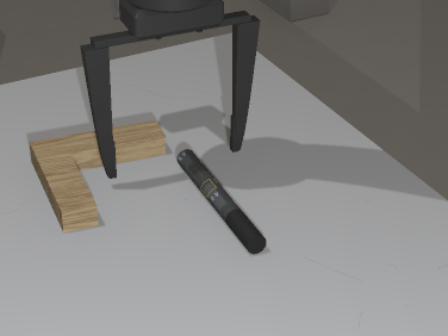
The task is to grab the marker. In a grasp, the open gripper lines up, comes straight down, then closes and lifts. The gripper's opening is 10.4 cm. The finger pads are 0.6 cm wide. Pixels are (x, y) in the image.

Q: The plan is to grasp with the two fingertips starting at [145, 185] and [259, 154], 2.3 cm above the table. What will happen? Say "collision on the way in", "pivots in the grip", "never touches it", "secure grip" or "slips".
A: never touches it
